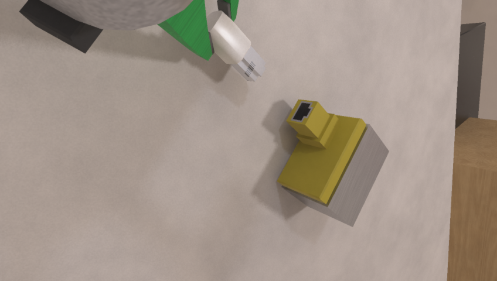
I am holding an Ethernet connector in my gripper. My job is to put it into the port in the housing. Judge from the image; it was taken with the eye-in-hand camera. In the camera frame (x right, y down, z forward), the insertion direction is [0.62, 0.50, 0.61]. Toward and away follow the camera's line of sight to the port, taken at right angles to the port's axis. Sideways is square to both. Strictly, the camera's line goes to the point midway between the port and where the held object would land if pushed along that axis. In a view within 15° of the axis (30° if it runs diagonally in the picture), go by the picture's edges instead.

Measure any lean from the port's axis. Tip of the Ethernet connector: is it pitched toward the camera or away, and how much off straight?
Away, 2.2°
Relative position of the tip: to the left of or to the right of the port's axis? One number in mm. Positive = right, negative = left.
-3.1
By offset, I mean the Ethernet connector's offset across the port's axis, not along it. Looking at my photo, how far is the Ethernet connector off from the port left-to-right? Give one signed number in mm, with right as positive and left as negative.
-3.1 mm
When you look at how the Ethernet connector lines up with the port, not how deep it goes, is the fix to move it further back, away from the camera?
Yes
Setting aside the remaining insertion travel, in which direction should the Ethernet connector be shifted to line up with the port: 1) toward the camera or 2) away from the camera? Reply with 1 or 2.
2
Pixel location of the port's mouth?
[301, 111]
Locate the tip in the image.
[256, 72]
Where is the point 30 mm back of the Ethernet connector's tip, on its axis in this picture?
[218, 31]
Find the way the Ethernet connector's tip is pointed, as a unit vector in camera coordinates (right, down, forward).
[0.60, 0.48, 0.64]
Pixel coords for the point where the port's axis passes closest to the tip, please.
[259, 66]
